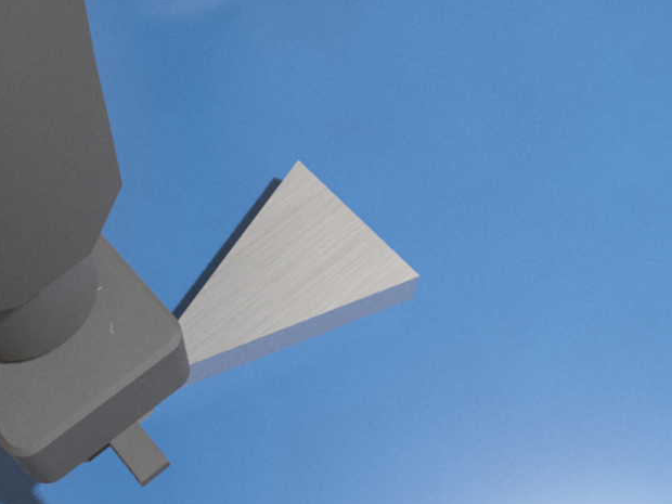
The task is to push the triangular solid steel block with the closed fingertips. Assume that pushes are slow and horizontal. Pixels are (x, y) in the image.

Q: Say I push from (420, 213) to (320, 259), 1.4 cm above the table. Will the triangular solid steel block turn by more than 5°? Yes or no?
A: No
